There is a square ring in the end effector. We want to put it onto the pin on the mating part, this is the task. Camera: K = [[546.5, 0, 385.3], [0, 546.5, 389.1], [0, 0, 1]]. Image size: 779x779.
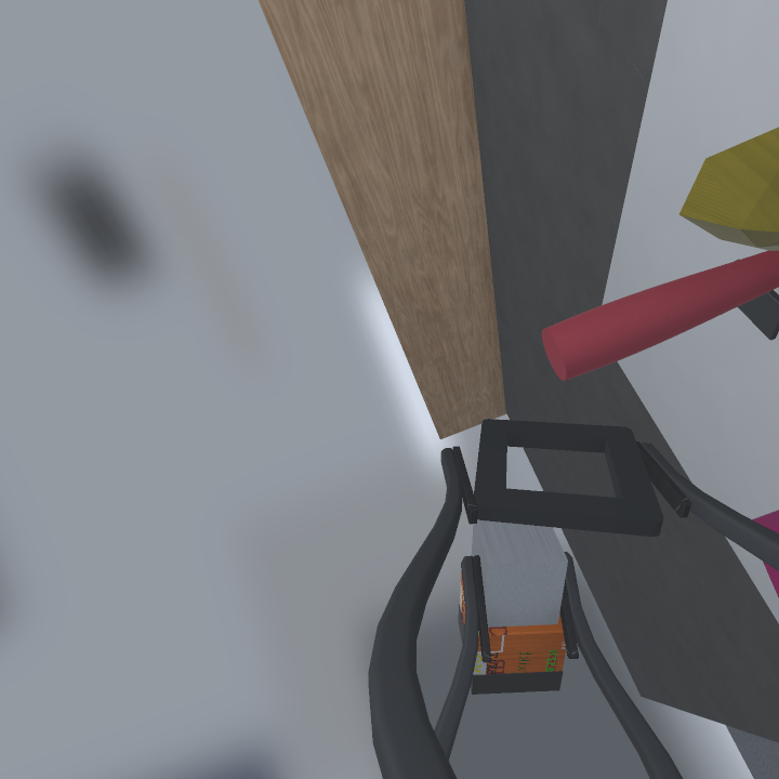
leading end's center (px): x=557, y=476
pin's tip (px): x=518, y=535
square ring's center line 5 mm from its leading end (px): x=559, y=463
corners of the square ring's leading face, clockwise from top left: x=481, y=431, x=628, y=440, x=662, y=538, x=472, y=520
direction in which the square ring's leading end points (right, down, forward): [0.05, 0.90, 0.44]
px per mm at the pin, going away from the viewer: 1.9
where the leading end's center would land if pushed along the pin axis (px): x=548, y=543
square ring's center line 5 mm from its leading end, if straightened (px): x=559, y=463
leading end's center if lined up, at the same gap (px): x=525, y=468

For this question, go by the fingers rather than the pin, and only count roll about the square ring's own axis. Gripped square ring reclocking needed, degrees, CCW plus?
+14°

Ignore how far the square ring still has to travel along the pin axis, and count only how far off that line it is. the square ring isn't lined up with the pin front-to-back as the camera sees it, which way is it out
forward, toward the camera

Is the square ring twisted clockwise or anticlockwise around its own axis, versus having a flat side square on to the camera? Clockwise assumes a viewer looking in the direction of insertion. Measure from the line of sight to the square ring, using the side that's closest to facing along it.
anticlockwise

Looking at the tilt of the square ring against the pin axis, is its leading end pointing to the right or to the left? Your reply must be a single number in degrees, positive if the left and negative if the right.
-1

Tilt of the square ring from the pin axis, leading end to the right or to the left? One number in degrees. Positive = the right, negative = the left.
+1

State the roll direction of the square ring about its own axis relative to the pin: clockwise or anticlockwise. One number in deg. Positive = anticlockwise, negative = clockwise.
-14

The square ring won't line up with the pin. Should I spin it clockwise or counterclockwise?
Spin it 14° counterclockwise.

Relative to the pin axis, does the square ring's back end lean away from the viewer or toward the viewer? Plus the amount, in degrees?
1 deg toward
